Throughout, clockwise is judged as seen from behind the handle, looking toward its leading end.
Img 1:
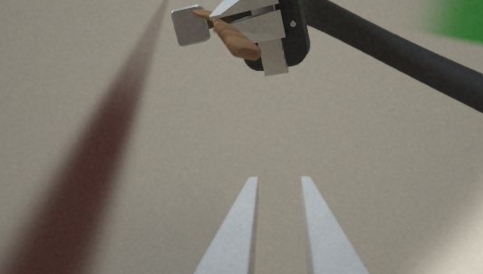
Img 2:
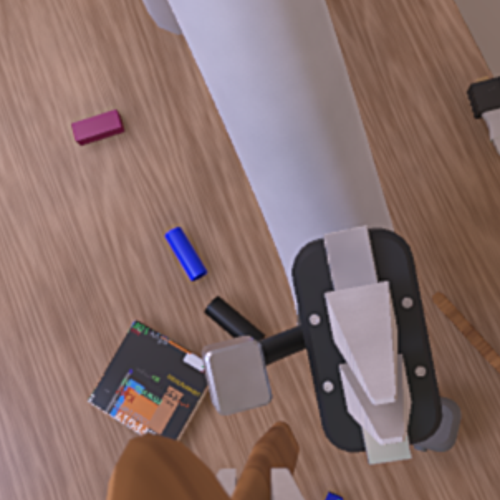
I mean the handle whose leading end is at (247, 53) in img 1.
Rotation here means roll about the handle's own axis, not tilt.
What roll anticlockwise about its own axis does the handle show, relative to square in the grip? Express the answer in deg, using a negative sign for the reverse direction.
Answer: 26
